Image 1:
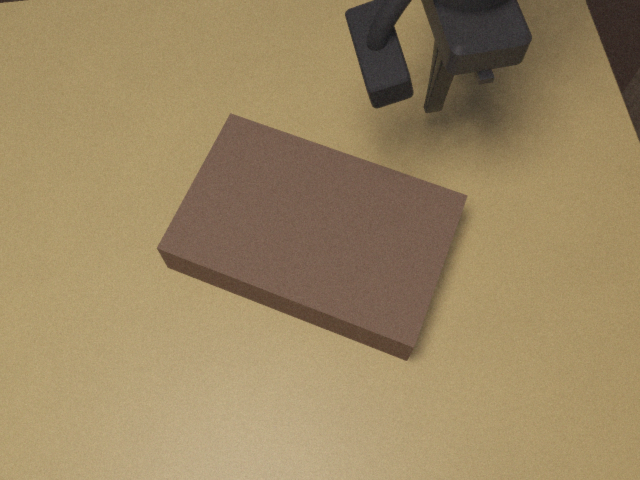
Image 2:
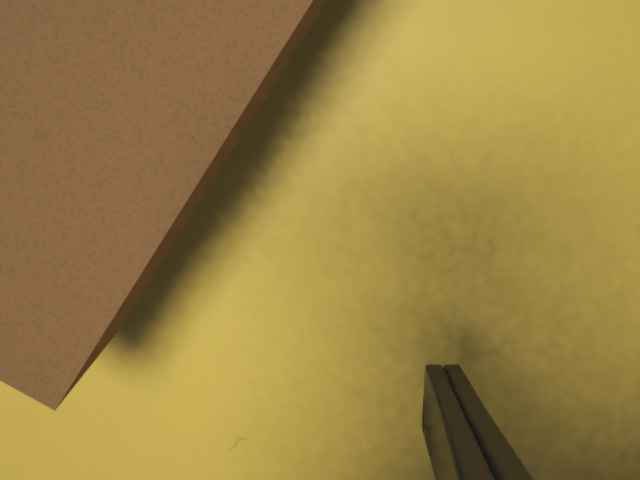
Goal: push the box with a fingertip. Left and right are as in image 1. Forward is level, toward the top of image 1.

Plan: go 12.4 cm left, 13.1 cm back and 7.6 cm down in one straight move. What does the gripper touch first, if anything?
The box
